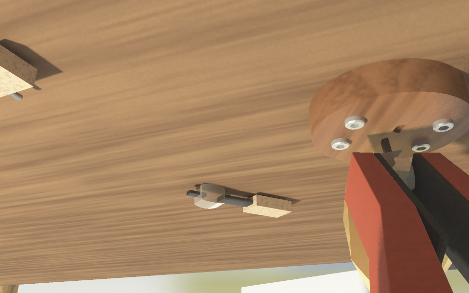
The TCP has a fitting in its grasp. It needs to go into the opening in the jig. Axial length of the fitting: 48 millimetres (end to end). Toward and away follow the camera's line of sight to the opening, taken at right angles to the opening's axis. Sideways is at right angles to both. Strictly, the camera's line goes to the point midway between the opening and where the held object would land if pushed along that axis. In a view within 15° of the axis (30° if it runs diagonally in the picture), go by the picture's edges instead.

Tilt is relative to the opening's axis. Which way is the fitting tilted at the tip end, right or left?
Left
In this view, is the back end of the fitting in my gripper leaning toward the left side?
No
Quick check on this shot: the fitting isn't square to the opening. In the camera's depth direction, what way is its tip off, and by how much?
Toward the camera, 9°
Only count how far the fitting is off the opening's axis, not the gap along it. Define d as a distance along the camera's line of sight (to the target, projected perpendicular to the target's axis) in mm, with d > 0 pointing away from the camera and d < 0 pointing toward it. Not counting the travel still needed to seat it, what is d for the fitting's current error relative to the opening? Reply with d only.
2.2
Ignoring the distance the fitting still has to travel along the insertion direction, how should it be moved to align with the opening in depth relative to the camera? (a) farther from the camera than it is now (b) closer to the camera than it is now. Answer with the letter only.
b
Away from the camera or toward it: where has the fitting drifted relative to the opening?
Away from it
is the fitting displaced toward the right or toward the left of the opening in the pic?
toward the left
